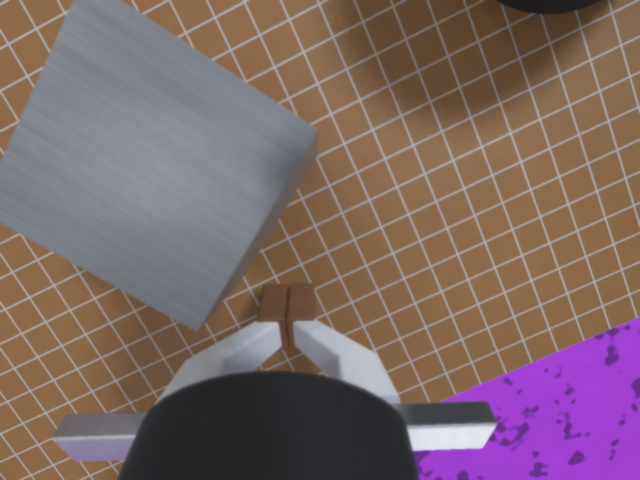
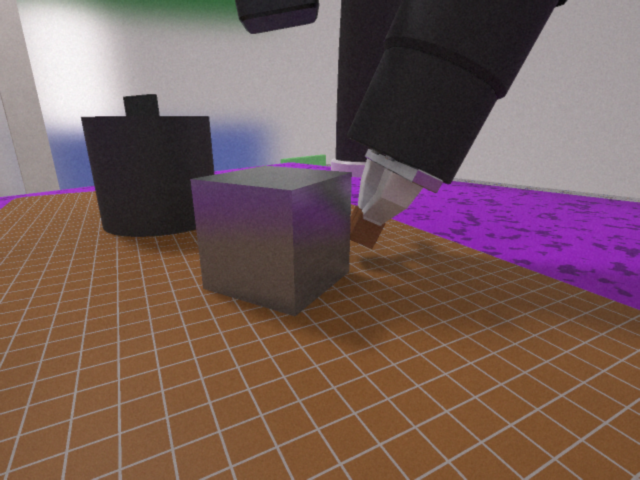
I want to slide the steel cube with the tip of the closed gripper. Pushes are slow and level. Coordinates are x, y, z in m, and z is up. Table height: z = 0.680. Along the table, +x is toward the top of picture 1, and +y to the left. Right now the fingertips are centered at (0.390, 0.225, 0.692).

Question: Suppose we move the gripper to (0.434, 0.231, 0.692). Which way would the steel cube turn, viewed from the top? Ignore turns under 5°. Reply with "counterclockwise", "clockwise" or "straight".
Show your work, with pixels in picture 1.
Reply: The push goes from (290, 298) to (270, 177).
In picture 1, it goes mostly up.
The center of mass is at (194, 175). Projected to the push's height, it's at (210, 177).
The push's line passes right of the center of mass.
Pushing up, right of the center of mass, turns it counterclockwise.
Answer: counterclockwise
